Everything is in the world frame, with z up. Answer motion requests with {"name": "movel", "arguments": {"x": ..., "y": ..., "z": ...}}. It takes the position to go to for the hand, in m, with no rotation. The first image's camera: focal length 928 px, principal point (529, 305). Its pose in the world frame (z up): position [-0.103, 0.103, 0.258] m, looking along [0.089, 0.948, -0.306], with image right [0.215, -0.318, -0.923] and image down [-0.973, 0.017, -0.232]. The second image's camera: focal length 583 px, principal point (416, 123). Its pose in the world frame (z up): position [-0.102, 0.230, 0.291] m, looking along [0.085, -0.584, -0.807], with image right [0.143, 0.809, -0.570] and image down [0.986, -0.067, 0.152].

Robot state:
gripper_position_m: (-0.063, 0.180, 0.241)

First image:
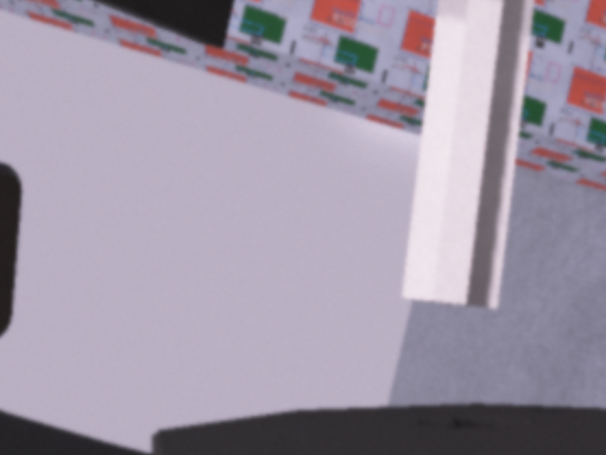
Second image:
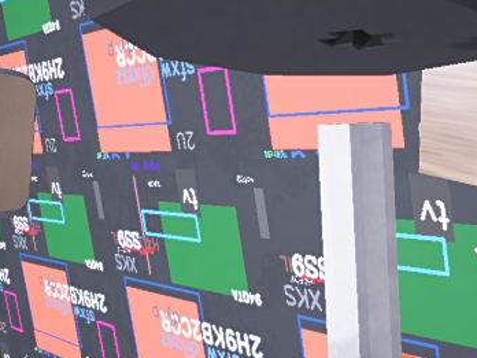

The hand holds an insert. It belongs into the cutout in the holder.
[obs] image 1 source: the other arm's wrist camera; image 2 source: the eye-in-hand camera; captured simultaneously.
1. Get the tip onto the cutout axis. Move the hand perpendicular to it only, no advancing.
{"name": "movel", "arguments": {"x": -0.063, "y": 0.179, "z": 0.239}}

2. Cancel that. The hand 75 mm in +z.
{"name": "movel", "arguments": {"x": -0.063, "y": 0.180, "z": 0.316}}
